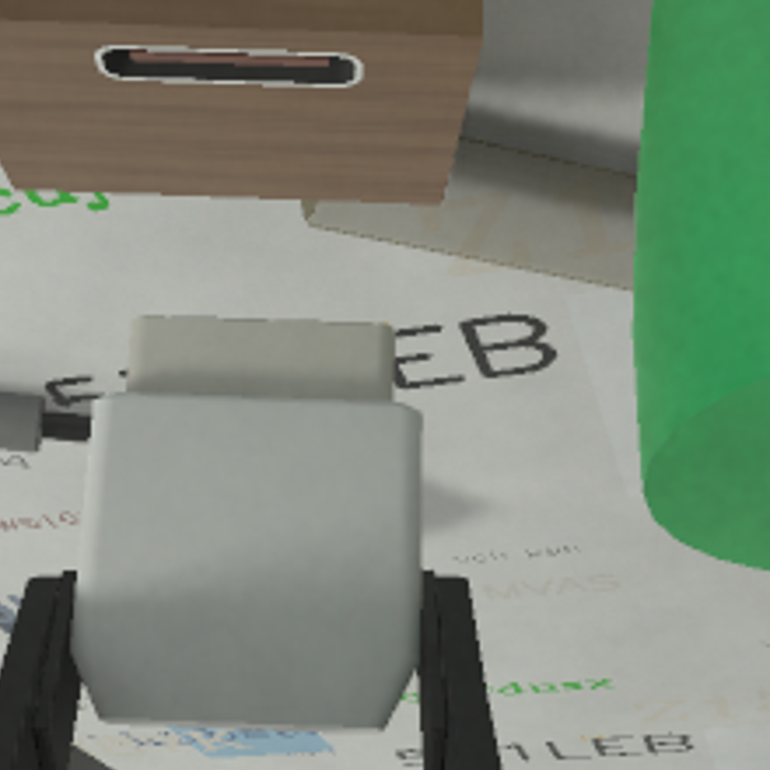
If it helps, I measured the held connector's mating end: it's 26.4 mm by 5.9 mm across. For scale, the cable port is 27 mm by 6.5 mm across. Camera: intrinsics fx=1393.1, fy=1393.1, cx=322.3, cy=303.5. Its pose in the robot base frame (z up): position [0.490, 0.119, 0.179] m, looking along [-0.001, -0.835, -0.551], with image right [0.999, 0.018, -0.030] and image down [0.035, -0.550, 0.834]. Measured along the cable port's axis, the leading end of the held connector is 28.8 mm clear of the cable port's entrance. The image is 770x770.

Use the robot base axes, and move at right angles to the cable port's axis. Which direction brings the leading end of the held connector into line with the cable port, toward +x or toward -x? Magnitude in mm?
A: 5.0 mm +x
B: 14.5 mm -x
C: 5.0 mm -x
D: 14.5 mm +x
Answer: C
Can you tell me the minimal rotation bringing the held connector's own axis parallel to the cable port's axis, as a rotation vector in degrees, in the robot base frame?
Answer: [3, 0, 0]
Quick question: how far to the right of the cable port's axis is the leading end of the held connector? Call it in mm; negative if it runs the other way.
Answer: 5.0
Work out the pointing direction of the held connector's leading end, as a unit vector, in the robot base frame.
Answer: [0.00, 0.22, -0.98]
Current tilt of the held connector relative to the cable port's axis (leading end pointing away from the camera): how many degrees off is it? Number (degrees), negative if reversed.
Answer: 3
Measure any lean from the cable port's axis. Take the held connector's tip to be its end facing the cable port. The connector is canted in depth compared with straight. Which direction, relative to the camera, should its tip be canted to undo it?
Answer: Toward the camera
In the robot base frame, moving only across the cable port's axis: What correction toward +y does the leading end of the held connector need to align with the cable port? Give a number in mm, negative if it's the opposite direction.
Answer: 0.4
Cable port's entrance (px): [229, 66]
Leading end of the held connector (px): [263, 328]
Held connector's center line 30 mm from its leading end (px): [247, 631]
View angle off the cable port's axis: 63°
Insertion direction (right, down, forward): [0.03, -0.95, 0.30]
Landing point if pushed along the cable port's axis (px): [276, 70]
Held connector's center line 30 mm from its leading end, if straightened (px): [248, 633]
